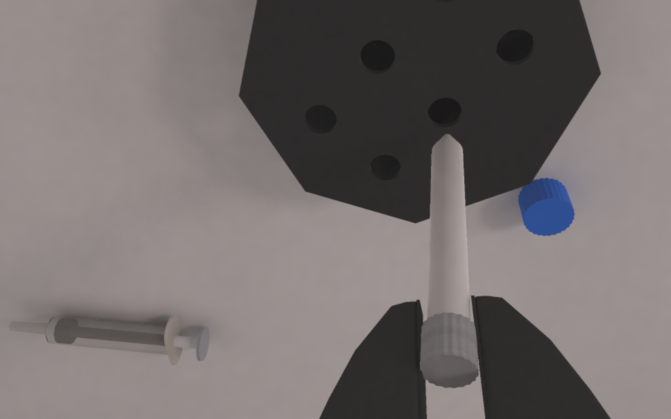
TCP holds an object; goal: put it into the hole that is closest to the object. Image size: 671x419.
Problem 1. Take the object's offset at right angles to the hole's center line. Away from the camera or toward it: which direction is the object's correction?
Toward the camera.

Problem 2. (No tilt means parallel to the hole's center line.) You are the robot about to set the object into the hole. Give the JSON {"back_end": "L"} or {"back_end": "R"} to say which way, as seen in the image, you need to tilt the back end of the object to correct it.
{"back_end": "R"}

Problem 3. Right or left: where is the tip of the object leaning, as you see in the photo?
right

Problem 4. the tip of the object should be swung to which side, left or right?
left
